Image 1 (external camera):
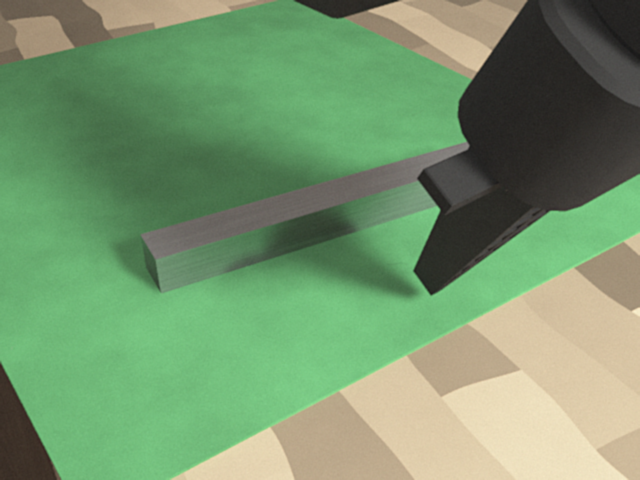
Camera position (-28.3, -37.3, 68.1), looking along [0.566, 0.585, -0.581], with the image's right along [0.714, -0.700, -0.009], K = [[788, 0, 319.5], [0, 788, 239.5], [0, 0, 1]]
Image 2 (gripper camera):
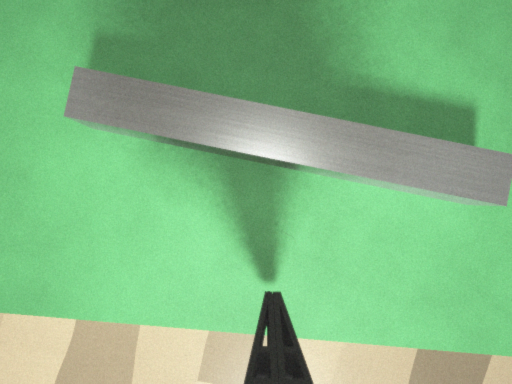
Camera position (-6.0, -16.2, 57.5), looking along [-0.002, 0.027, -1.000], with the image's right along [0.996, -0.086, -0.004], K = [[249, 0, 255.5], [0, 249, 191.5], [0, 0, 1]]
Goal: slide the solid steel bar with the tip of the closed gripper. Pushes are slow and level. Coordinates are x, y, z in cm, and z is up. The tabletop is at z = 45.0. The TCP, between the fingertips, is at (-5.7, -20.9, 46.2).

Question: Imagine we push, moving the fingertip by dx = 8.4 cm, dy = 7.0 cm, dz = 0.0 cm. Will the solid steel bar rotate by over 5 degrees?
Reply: Yes.

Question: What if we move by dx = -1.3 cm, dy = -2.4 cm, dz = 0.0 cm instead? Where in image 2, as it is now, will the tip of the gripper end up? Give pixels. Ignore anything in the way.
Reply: (248, 358)

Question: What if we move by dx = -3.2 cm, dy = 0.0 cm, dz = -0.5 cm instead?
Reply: (203, 303)

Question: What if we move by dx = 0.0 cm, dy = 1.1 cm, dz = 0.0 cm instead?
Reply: (269, 277)
